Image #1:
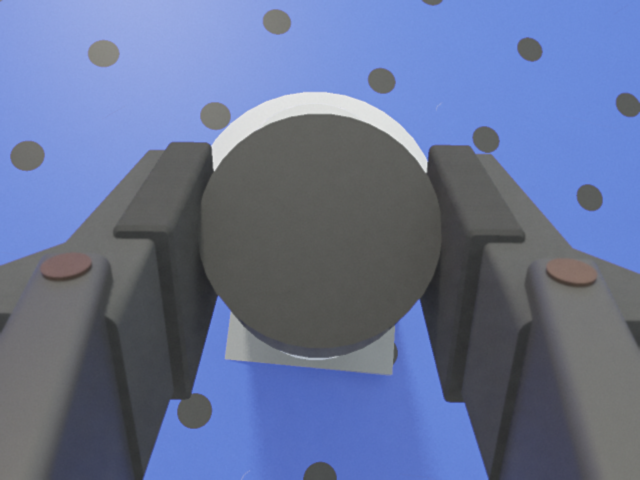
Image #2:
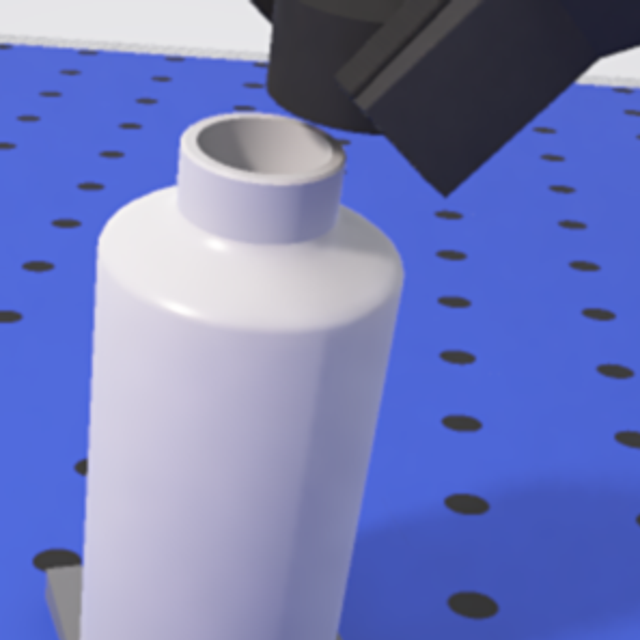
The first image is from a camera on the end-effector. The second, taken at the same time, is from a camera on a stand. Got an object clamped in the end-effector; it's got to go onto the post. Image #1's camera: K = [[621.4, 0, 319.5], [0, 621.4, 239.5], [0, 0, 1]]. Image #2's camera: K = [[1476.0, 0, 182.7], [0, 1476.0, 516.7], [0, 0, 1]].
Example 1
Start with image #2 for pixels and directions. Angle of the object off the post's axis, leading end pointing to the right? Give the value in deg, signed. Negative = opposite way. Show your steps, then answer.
Leading end at (365, 96)
10 mm back along its center line: (375, 36)
If it were straight, that would be at (375, 36)
The difference has a component of 0.3 px to the left
At about 6.26 px/mm, that's 0.3 / 6.26 = 0.0 mm
Its rear end leans asin(0.0 / 10) = 0° that way
So: 0
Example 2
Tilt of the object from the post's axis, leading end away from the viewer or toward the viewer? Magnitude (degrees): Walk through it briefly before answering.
Leading end at (365, 96)
10 mm back along its center line: (375, 36)
If it were straight, that would be at (375, 36)
The difference has a component of 0.2 px away from the viewer
At about 2.14 px/mm, that's 0.2 / 2.14 = 0.1 mm
Its rear end leans asin(0.1 / 10) = 1° that way, so its leading end points toward the viewer
So: 1 degree toward
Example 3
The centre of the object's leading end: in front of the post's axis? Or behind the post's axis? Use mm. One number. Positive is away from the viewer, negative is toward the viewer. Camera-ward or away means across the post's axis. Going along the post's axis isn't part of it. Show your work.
Image #2: leading end at (365, 96), post at (264, 145)
Image #1: leading end at (318, 255), post at (314, 169)
Let g be the gap along the axis, d the offset away from image #2's camera, and s the offset to the right in image #2
s ≈ 15.4 mm
In image #2 it looks 9.5 mm out along the axis: 0.92 g + 0.39 d - 0.01 s = 9.5
In image #1 it looks 0.5 mm across the axis (right is positive): 0.89 d - 0.46 s = 0.5
Solving: g = 6.9 mm, d = 8.5 mm
So: 8.5
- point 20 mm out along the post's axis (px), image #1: (313, 120)
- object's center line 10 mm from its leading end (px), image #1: (319, 239)
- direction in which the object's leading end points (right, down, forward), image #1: [-0.02, 0.26, 0.97]
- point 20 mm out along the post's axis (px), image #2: (278, 23)
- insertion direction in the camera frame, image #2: [-0.08, 0.79, 0.61]
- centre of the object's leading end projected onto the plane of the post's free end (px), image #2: (359, 136)
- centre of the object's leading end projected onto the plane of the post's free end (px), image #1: (318, 264)
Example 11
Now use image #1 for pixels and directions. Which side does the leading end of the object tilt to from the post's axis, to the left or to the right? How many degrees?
1 degree left
